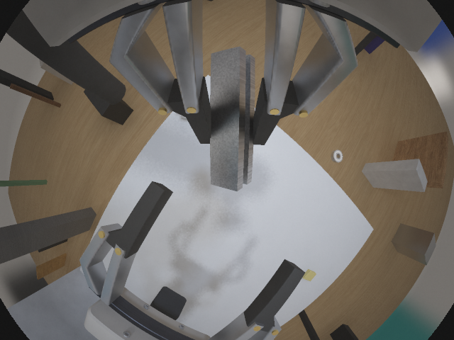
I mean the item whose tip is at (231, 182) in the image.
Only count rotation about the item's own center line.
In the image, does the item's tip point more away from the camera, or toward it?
Away
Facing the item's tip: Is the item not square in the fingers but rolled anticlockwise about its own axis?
Yes
